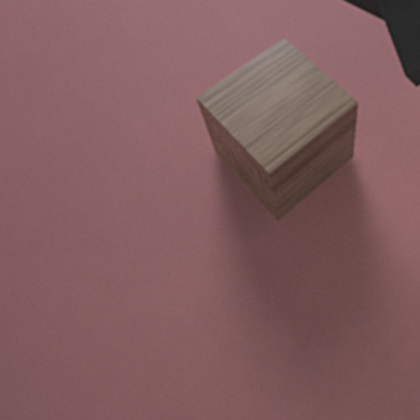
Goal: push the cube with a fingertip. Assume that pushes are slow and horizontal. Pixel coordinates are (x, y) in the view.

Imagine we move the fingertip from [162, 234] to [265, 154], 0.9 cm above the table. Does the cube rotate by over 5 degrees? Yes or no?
No

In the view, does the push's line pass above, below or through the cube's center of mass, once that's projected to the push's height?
Through it

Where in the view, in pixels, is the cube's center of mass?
[280, 129]

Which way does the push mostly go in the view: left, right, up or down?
right
